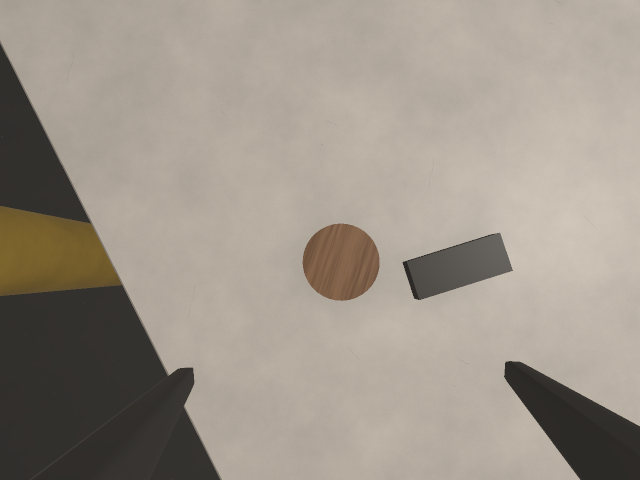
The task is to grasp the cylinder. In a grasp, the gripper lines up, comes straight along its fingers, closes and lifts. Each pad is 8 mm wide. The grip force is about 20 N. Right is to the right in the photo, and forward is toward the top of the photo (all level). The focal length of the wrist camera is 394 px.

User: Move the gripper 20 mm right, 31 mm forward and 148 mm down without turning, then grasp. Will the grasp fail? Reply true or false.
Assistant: false
